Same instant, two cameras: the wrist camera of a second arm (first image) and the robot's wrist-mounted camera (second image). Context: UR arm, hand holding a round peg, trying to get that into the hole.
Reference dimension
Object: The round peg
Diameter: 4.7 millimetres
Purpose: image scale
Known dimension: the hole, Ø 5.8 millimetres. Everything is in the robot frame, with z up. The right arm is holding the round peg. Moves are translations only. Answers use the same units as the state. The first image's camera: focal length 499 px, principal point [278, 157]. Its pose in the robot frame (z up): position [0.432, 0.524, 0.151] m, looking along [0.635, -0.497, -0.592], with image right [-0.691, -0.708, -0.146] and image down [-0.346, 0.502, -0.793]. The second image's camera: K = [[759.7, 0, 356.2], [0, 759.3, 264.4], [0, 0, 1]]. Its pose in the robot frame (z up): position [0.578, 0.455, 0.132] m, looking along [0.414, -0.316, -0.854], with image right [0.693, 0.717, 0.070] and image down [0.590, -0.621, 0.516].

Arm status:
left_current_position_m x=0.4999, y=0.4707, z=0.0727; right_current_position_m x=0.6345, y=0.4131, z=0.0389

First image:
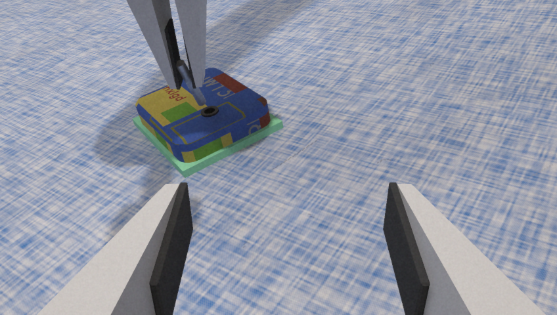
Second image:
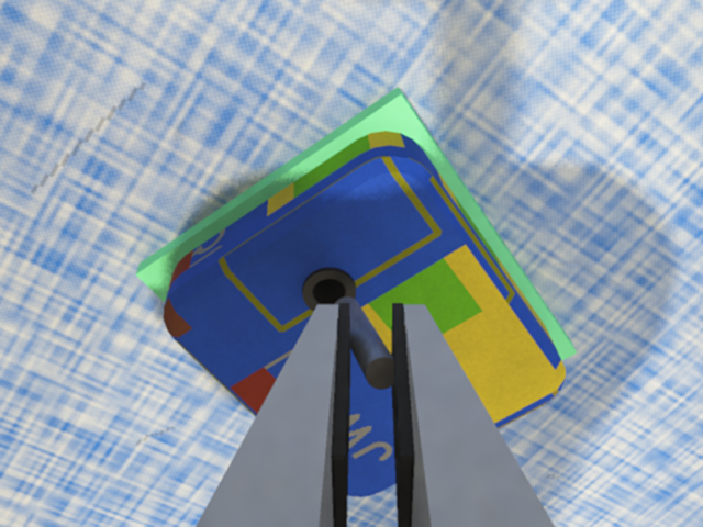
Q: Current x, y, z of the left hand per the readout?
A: x=0.4999, y=0.4707, z=0.0727
